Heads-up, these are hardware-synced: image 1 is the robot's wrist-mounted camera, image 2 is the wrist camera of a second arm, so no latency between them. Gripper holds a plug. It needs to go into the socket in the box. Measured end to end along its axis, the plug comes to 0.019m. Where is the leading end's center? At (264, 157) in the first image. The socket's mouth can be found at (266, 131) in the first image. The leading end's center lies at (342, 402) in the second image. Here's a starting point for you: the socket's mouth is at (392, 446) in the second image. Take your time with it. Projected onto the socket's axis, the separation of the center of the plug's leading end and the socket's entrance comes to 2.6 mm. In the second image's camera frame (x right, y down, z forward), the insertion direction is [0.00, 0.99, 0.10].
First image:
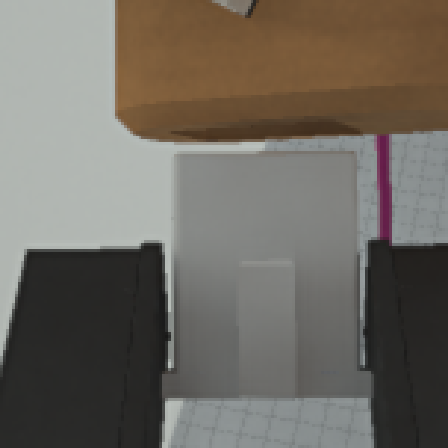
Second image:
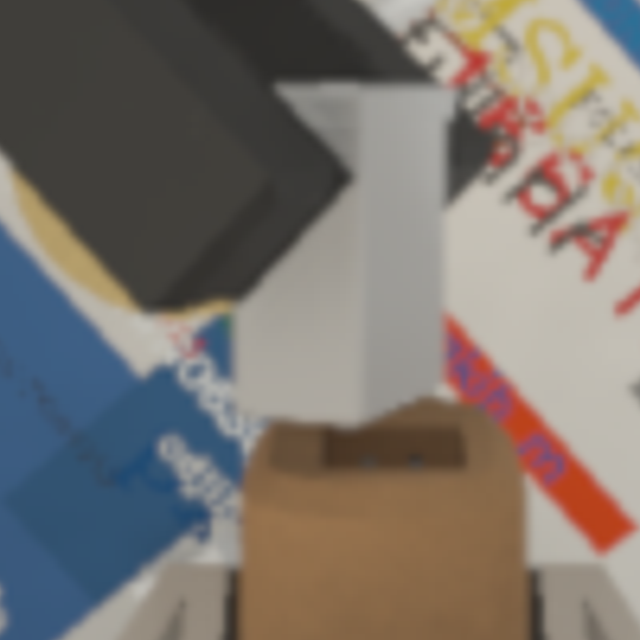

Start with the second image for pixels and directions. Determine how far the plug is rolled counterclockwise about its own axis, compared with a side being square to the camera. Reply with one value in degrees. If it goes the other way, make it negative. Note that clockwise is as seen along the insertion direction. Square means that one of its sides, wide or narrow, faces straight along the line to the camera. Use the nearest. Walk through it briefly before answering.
Across its leading end, its midline runs from (280, 398) to (407, 406)
Square to the camera, that would run from (274, 402) to (411, 402)
So it's rolled about 22° clockwise
Answer: -22

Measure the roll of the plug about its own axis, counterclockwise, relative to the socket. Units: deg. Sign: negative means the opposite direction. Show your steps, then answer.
Across its leading end, its midline runs from (280, 398) to (407, 406)
Matched to the socket, that would run from (274, 402) to (411, 402)
So it's rolled about 21° clockwise
Answer: -21

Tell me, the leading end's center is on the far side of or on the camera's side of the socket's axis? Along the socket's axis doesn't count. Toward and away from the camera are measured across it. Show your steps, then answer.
The second image: leading end at (342, 402), socket at (392, 446)
The first image: leading end at (264, 157), socket at (266, 131)
Let g be the gap along the axis, d the offset away from the second image's camera, and s the offset to the right in the second image
s ≈ -3.0 mm
In the second image it looks 2.7 mm out along the axis: 0.98 g + 0.18 d = 2.7
In the first image it looks -0.2 mm across the axis (right is positive): 0.93 d + 0.36 s = -0.2
Solving: g = 2.6 mm, d = 0.9 mm
Answer: Far side

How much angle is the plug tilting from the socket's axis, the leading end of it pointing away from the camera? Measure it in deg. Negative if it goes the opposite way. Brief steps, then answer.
If it were straight, the plug would be seen about 81° from end-on
It's seen about 80° from end-on
Its rear end leans 81 - 80 = 1° towards the camera, so its leading end points away from the camera
Answer: 1
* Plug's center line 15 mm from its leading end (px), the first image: (266, 339)
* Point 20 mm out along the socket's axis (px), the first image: (269, 367)
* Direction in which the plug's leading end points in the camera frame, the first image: [-0.01, -0.99, 0.16]
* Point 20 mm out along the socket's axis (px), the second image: (392, 122)
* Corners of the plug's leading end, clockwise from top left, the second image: (230, 417), (325, 380), (447, 388), (362, 426)
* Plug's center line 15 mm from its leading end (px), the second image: (342, 161)
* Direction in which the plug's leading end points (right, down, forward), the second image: [0.00, 0.99, 0.11]
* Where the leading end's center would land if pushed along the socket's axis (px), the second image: (342, 443)
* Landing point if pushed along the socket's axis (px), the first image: (264, 126)
